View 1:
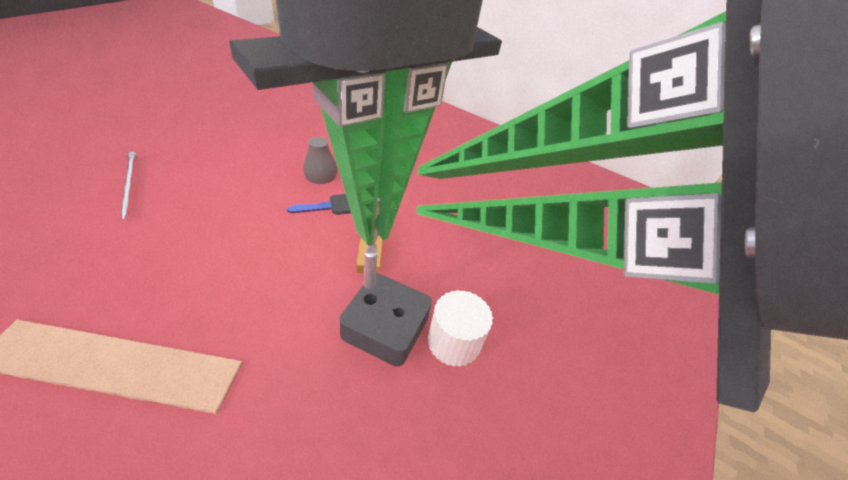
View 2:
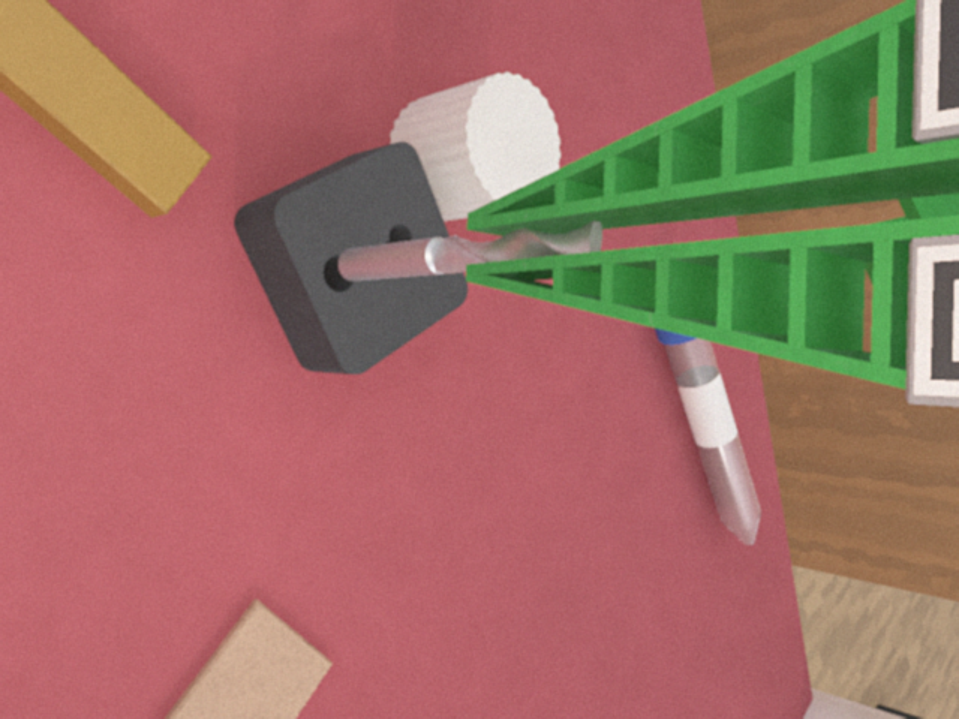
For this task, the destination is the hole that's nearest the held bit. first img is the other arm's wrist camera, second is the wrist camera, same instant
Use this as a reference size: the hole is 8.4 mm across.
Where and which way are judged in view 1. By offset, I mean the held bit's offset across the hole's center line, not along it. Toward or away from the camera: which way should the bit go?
Toward the camera
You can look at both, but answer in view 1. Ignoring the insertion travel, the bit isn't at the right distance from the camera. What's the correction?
Bring it closer to the camera.
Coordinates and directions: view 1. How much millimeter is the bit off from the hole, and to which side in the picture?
0.9 mm to the left
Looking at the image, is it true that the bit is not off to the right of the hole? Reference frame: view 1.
Yes
